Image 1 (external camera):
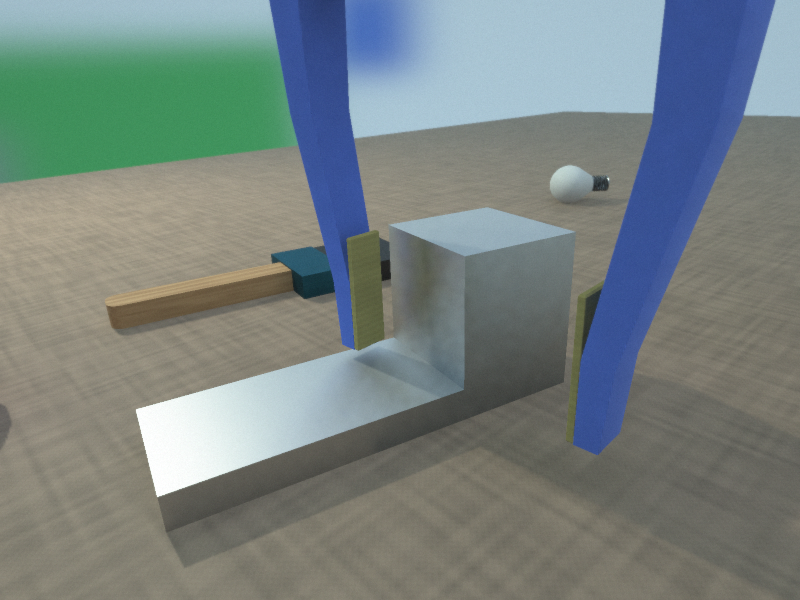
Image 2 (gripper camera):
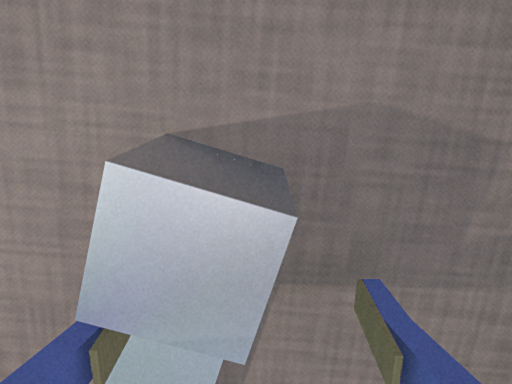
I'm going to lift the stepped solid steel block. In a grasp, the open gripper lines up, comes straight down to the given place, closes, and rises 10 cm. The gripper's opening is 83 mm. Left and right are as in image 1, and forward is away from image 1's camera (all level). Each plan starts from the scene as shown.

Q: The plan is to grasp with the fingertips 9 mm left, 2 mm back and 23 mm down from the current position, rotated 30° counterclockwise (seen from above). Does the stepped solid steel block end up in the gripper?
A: No

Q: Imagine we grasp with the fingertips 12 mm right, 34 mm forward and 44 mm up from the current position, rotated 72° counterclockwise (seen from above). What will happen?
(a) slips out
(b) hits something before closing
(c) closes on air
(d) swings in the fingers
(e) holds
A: c

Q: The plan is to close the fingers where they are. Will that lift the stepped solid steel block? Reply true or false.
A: false

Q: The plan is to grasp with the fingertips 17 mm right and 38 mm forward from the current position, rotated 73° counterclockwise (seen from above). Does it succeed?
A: Yes.

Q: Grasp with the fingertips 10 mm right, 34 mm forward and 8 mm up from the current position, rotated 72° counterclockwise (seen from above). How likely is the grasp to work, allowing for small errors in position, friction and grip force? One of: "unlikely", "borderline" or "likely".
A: likely

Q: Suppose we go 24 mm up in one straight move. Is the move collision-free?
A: Yes
